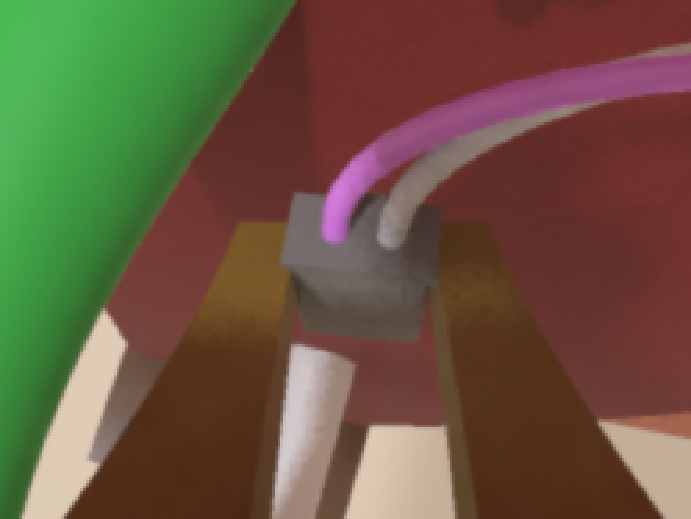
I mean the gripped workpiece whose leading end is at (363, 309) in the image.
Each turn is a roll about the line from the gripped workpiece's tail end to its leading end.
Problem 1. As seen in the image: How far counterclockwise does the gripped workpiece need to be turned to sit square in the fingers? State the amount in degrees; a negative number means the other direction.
6.3
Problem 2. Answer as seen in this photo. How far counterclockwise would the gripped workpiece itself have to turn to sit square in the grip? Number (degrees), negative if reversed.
6.3
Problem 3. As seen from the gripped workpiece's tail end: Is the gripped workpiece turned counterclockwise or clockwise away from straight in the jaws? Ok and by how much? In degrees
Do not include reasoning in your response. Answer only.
clockwise, 6.3°
